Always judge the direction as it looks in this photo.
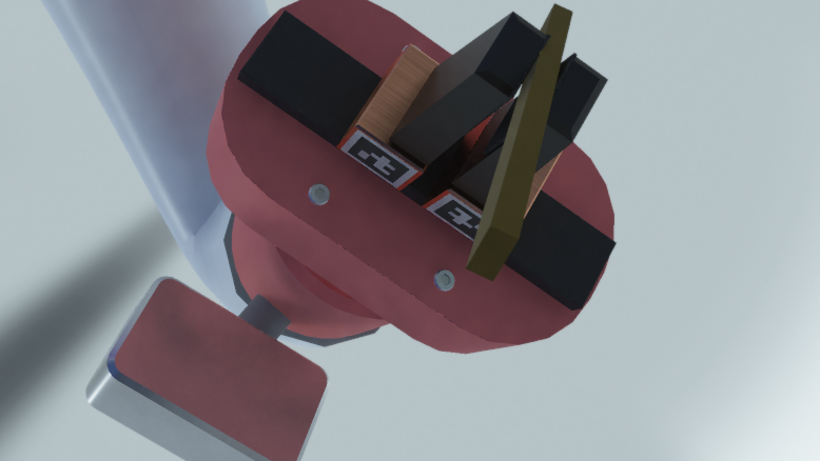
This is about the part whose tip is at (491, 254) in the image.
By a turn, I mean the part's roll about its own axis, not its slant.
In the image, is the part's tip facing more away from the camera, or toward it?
Toward
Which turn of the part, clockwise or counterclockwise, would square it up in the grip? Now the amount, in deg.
Clockwise, 11°
